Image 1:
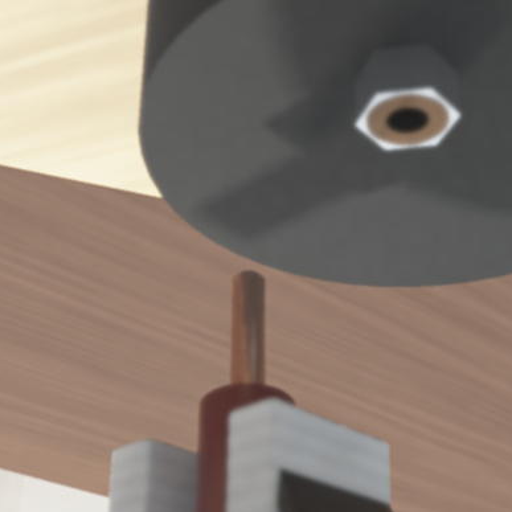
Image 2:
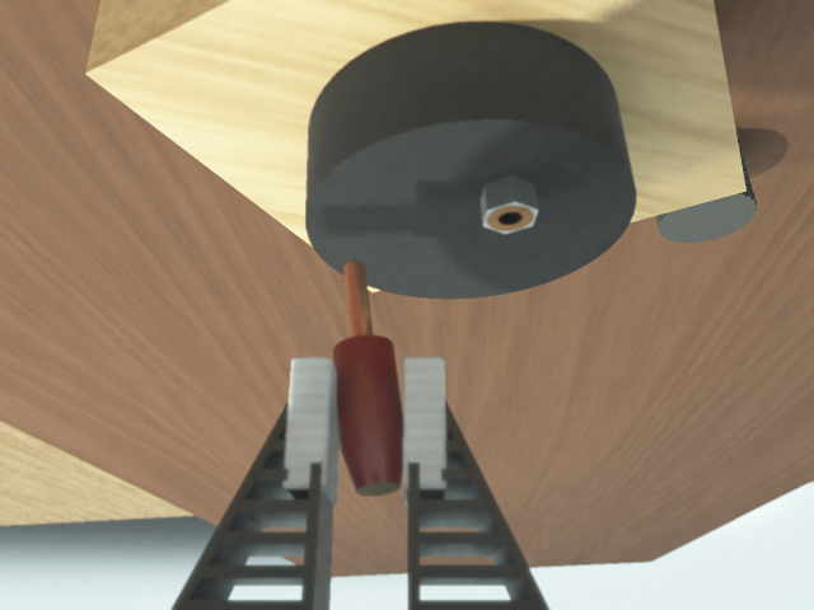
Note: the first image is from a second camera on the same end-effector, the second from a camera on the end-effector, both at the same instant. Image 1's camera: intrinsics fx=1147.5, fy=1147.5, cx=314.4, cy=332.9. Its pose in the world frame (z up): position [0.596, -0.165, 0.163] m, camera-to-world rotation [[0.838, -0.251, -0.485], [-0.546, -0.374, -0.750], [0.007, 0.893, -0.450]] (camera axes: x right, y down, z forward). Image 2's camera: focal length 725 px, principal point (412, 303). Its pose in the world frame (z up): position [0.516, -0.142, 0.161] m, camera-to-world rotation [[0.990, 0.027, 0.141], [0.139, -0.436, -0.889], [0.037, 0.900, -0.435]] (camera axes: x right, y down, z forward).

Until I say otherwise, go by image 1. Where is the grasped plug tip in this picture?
(248, 277)
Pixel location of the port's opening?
(407, 120)
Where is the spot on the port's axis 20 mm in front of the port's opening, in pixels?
(416, 290)
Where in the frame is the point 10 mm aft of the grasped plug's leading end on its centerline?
(248, 347)
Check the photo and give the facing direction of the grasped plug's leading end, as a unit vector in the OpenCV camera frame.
[-0.03, -0.83, 0.55]
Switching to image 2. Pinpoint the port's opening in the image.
(510, 218)
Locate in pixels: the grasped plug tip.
(354, 264)
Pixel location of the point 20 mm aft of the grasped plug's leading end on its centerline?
(364, 359)
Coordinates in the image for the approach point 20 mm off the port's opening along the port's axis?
(521, 317)
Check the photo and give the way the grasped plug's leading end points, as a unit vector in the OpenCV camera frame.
[-0.13, -0.86, 0.50]
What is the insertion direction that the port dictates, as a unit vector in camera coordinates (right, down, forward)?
[-0.04, -0.90, 0.43]
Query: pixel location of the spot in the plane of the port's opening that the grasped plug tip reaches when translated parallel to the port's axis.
(354, 242)
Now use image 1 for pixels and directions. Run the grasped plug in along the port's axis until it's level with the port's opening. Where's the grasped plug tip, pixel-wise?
(249, 242)
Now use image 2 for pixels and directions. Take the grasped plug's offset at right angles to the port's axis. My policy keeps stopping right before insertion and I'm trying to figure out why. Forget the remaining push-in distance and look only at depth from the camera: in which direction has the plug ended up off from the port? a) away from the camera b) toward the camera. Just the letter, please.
a
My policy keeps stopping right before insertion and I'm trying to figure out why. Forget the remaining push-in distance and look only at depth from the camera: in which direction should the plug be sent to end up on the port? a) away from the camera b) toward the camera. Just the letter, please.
b
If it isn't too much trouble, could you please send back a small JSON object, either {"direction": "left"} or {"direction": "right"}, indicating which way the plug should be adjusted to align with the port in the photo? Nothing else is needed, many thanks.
{"direction": "right"}
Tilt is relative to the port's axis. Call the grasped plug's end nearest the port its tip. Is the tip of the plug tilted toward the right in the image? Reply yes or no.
no
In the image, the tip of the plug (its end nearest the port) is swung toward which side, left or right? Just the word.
left
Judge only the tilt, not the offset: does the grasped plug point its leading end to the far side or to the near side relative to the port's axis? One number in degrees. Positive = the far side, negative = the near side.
+4
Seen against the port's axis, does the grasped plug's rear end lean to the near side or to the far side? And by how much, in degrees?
Near side, 4 deg
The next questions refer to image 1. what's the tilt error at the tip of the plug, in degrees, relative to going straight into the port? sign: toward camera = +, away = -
-7°
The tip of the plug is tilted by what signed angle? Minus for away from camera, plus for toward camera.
-7°
